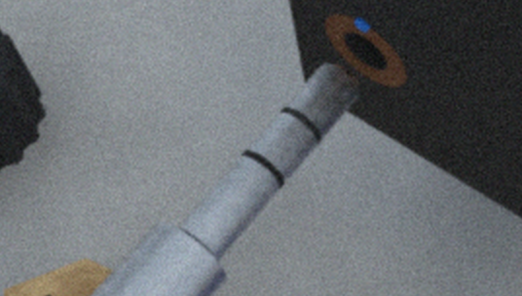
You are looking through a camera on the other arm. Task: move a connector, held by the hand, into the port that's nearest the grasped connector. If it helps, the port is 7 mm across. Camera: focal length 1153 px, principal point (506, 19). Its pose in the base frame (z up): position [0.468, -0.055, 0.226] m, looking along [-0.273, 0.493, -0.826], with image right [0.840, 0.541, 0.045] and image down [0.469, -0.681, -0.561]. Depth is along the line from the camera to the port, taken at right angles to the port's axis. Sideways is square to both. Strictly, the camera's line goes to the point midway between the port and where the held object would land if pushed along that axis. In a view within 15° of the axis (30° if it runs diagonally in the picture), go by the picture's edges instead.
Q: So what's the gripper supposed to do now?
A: Tilt the connector's back end 3° further from the camera, pivoting on its tip. Move the connector 4 mm nearer to the camera. Then slide it straight in.
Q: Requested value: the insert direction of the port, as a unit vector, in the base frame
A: [0.00, 1.00, 0.00]
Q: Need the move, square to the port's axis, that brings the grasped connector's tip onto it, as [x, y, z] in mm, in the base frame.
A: [1.4, 0.0, 3.4]
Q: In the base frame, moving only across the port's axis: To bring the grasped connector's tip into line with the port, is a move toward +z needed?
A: yes
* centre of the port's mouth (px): (365, 51)
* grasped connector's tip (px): (344, 76)
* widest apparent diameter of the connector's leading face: 34 px
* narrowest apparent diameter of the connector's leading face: 14 px
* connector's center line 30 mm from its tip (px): (190, 252)
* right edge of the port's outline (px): (386, 68)
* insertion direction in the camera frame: [0.54, -0.68, 0.49]
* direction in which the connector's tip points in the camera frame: [0.52, -0.66, 0.54]
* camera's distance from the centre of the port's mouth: 15.1 cm
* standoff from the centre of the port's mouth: 3 mm
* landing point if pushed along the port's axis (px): (358, 60)
